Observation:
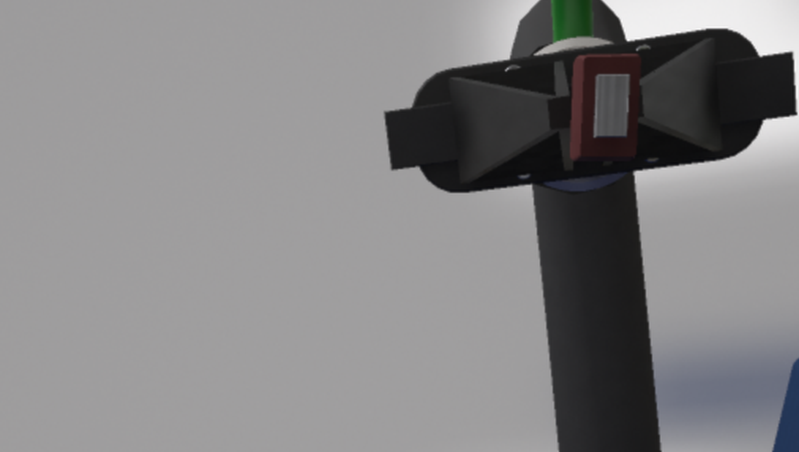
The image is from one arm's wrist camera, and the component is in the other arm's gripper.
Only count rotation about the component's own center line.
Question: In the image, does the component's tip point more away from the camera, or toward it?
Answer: toward
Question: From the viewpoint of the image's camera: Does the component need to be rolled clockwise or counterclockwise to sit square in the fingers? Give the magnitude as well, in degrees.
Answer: counterclockwise, 7°
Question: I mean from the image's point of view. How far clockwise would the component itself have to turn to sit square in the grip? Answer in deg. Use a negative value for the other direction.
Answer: -7
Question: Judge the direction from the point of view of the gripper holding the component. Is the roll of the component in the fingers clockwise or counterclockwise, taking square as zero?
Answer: counterclockwise
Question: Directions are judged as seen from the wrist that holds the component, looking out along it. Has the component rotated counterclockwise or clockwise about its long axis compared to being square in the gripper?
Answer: counterclockwise
